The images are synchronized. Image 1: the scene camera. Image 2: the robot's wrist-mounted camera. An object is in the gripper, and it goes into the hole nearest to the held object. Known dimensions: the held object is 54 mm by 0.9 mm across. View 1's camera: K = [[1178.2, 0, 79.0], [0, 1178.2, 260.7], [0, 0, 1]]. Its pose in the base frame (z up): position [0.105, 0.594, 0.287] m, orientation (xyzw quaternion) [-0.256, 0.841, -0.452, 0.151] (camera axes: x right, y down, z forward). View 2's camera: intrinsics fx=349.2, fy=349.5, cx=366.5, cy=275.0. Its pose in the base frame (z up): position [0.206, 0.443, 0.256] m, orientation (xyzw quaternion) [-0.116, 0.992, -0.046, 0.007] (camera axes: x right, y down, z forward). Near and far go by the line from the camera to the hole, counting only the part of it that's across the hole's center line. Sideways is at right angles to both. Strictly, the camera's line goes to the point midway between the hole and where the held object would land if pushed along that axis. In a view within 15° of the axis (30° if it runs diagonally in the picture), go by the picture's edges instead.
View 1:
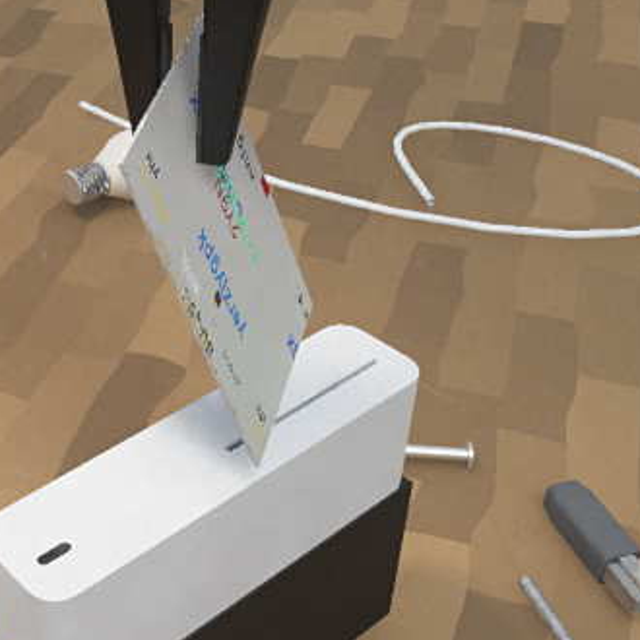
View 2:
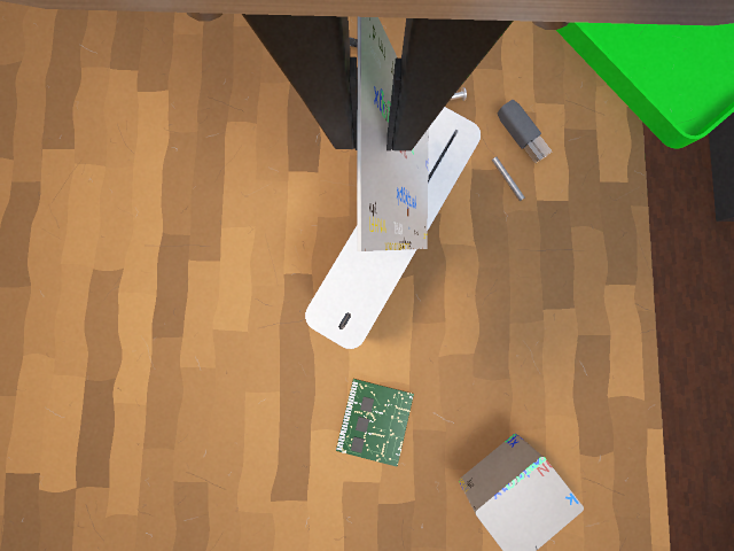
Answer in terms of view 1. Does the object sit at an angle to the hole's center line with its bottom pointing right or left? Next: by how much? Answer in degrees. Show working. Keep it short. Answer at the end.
Bottom at (286, 381)
50 mm back along its center line: (220, 221)
If it were straight, that would be at (303, 201)
The difference has a component of 80.0 px left
At about 4.65 px/mm, that's 80.0 / 4.65 = 17.2 mm
Its top leans asin(17.2 / 50) = 20° that way, so its bottom points right
Answer: 20° right

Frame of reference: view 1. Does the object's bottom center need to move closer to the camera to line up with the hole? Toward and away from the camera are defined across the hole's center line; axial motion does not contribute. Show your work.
View 1: bottom at (286, 381), hole at (305, 402)
View 2: bottom at (427, 187), hole at (429, 176)
Let g be the gap along the axis, d the offset away from view 1's camera, and s the offset to the right in view 1
s ≈ -5.2 mm
In view 1 it looks 4.2 mm out along the axis: 0.77 g + 0.63 d + 0.01 s = 4.2
In view 2 it looks 0.9 mm across the axis (right is positive): -0.56 d + 0.83 s = 0.9
Solving: g = 13.1 mm, d = -9.3 mm
Answer: no

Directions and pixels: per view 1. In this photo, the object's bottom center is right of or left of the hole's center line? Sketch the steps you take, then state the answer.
Bottom at (286, 381), hole at (305, 402)
Gap along the axis ≈ 13.1 mm
Pushed straight in, it lands at (282, 423)
Its miss has a component of 21.2 px left
Scale that way ≈ 4.09 px/mm
Offset = 21.2 / 4.09 = 5.2 mm
Answer: left

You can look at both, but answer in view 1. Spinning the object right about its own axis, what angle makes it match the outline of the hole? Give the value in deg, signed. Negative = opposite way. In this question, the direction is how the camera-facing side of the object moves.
-29

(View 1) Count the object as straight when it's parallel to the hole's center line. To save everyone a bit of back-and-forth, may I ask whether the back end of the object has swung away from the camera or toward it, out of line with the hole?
Toward

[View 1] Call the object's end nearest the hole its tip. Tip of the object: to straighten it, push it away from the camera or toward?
Toward

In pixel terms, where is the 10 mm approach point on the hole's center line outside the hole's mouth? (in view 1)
(309, 370)

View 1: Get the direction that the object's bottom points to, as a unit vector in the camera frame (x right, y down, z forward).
[0.38, 0.75, 0.54]

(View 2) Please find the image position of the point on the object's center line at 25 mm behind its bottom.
(415, 176)

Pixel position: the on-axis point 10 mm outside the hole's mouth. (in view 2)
(433, 168)

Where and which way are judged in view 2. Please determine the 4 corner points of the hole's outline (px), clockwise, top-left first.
(455, 129), (458, 131), (403, 224), (400, 222)

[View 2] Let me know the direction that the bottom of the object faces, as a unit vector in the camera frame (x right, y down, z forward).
[0.33, -0.08, 0.94]

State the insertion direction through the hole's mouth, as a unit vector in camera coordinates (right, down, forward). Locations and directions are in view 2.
[0.00, 0.09, 1.00]

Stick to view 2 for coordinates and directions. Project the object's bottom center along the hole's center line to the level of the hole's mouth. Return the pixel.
(422, 196)

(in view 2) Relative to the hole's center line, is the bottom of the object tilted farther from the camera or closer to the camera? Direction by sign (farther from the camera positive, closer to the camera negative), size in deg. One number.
17

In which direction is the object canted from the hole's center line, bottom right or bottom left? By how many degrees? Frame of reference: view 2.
13° right
